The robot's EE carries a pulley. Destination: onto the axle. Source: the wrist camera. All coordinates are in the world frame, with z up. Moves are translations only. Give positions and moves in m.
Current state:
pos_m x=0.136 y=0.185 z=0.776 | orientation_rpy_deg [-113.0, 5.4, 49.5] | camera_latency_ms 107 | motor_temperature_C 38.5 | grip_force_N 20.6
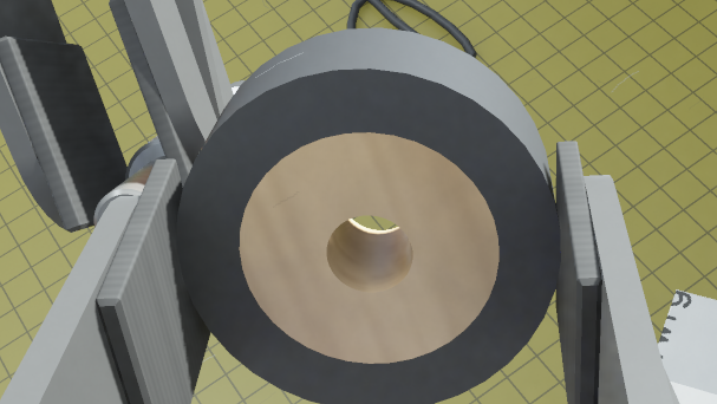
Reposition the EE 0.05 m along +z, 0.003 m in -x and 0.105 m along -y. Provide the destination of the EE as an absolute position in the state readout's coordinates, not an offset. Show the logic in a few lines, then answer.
Now at x=0.136 y=0.185 z=0.776
Move by x=-0.003 y=-0.105 z=0.050
x: 0.136 - 0.003 = 0.133
y: 0.185 - 0.105 = 0.080
z: 0.776 + 0.050 = 0.826
So: x=0.133 y=0.080 z=0.826
